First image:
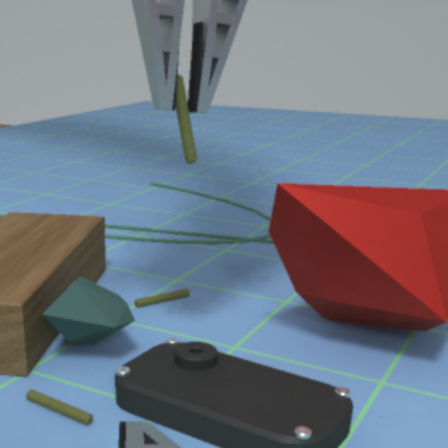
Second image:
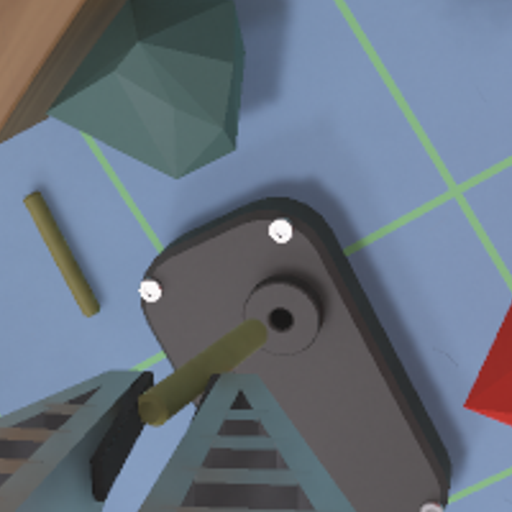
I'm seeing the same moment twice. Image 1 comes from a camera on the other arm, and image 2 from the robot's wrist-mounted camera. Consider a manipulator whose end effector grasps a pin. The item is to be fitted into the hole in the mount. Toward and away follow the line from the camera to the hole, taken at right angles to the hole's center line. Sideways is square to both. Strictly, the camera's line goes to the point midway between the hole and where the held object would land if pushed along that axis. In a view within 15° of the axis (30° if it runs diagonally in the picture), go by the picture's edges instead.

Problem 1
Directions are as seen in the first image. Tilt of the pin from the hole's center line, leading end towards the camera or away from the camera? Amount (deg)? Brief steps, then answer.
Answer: If it were straight, the pin would be seen about 80° from end-on
It's seen about 76° from end-on
Its tail end leans 80 - 76 = 4° towards the camera, so its leading end points away from the camera
Answer: Away, 4°
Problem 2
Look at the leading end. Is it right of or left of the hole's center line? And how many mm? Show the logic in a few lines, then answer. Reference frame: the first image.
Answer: Leading end at (191,162), hole at (196,350)
Gap along the axis ≈ 59.7 mm
Pushed straight in, it lands at (187,322)
Its miss has a component of 9.6 px left
Scale that way ≈ 2.76 px/mm
Offset = 9.6 / 2.76 = 3.5 mm
Answer: Left, 3.5 mm
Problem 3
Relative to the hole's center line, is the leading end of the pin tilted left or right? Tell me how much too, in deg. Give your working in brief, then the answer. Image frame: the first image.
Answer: Leading end at (191,162)
20 mm back along its center line: (181,102)
If it were straight, that would be at (193,101)
The difference has a component of 12.1 px left
At about 3.03 px/mm, that's 12.1 / 3.03 = 4.0 mm
Its tail end leans asin(4.0 / 20) = 12° that way, so its leading end points right
Answer: Right, 12°
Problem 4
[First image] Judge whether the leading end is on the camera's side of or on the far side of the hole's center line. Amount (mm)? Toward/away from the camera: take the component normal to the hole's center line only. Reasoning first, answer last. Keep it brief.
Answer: The first image: leading end at (191,162), hole at (196,350)
The second image: leading end at (256,331), hole at (280,319)
Let g be the gap along the axis, d the offset away from the first image's camera, and s the offset to the right in the first image
s ≈ -3.5 mm
In the first image it looks 64.3 mm out along the axis: 0.9 g + 0.43 d = 64.3
In the second image it looks 2.9 mm out along the axis: 0.42 g - 0.91 d + 0.05 s = 2.9
Solving: g = 59.9 mm, d = 24.2 mm
Answer: Far side, 24.2 mm
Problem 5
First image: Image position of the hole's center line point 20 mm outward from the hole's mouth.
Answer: (198,296)
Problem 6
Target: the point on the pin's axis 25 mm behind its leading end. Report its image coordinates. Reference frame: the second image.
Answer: (164,400)
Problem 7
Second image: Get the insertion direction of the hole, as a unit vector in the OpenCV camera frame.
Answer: [0.11, -0.32, 0.94]
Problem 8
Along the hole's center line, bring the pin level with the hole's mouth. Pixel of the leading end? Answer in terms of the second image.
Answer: (329,206)
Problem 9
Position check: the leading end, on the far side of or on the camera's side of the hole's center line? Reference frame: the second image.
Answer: Camera's side
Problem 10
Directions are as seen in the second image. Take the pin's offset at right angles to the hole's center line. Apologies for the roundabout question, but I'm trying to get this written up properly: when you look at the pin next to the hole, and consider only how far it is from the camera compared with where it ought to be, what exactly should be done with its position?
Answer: Move it farther from the camera
